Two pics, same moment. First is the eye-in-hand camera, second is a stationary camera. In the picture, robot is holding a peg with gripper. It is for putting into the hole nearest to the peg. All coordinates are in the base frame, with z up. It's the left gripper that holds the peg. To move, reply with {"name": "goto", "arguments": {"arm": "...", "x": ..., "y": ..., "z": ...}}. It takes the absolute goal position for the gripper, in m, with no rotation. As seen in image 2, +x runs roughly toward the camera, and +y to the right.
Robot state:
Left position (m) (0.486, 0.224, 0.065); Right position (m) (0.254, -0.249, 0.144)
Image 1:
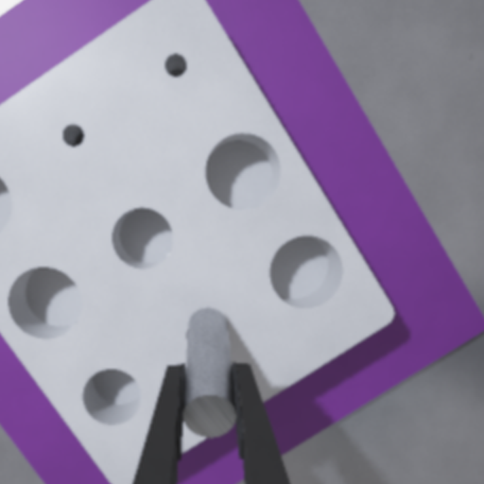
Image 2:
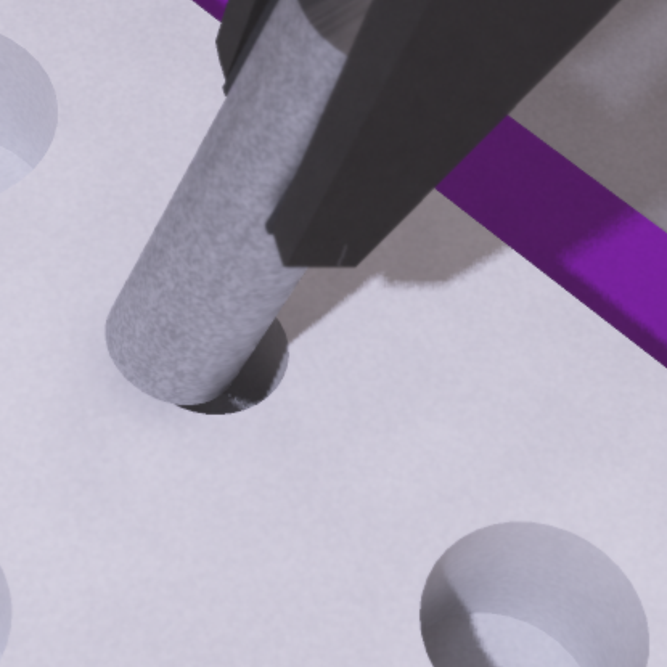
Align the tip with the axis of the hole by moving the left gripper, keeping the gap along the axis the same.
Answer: {"name": "goto", "arguments": {"arm": "left", "x": 0.485, "y": 0.228, "z": 0.065}}
